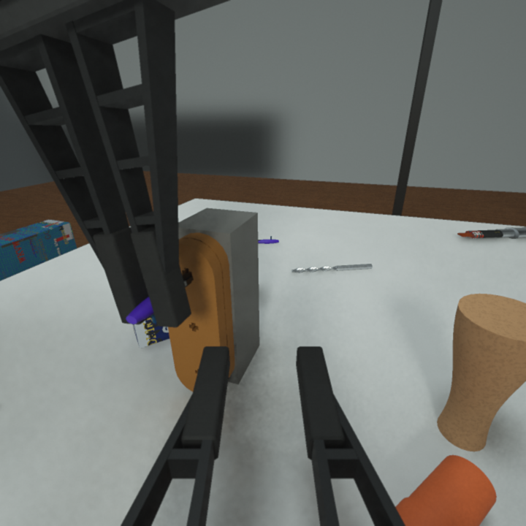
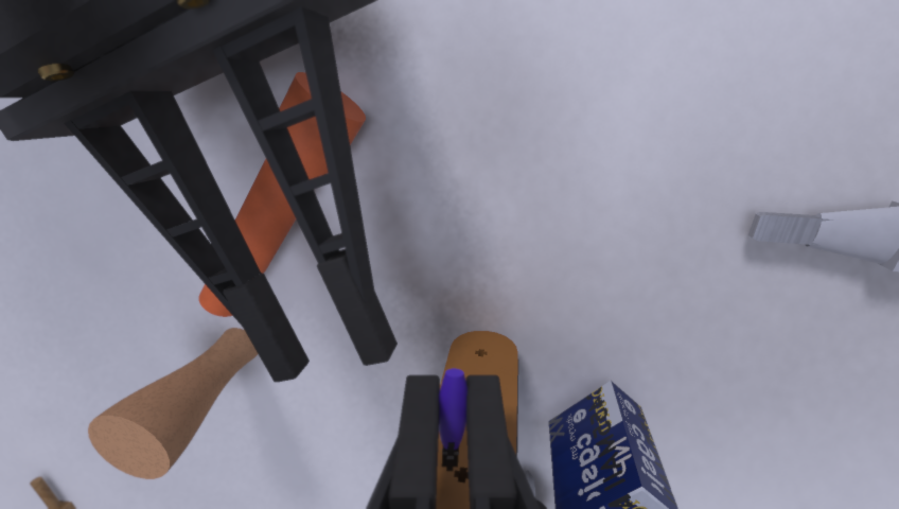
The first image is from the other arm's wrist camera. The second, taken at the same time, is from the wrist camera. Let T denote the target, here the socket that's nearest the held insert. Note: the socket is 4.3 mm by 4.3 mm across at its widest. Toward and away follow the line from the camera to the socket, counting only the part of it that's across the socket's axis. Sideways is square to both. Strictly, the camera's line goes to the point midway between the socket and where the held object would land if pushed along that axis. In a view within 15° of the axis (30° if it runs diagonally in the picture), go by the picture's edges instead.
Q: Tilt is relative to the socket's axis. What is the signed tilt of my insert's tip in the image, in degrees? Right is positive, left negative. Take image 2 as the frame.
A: -2°

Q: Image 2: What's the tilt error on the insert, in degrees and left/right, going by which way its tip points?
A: 2° left

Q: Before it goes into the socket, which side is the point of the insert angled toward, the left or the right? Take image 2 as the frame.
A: It's angled toward the left.

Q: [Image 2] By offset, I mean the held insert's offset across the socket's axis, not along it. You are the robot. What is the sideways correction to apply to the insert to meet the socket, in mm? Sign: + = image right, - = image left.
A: +3.1 mm

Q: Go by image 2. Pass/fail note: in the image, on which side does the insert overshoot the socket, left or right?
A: Left

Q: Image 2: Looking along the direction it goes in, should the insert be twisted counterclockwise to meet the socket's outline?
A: No.
